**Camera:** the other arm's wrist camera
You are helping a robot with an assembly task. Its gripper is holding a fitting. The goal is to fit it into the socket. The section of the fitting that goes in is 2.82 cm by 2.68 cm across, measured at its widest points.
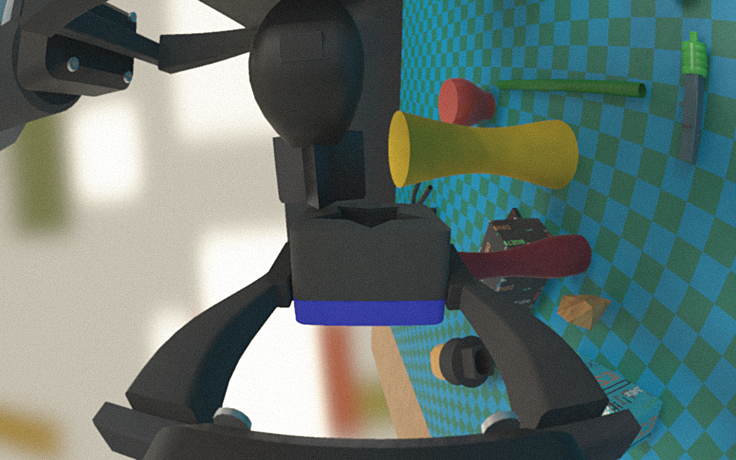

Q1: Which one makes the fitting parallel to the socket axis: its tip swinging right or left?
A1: Left

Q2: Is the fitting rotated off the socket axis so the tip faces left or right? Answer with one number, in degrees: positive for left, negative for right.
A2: -3

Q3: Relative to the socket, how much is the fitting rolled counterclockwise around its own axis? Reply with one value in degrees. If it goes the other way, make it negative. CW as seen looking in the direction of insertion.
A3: 1

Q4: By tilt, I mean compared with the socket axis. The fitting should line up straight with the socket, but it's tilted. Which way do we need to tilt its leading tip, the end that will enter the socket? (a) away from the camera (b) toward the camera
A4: b

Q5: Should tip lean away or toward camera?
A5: toward

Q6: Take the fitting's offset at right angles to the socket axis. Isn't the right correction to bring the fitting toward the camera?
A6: Yes

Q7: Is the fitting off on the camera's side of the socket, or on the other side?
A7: the other side
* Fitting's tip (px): (323, 196)
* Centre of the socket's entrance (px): (369, 214)
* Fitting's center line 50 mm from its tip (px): (313, 44)
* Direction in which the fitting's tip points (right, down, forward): [0.04, 0.93, 0.36]
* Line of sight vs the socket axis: 79°
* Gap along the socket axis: 4.8 mm
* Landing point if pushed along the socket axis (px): (323, 211)
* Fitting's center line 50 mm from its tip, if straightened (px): (323, 48)
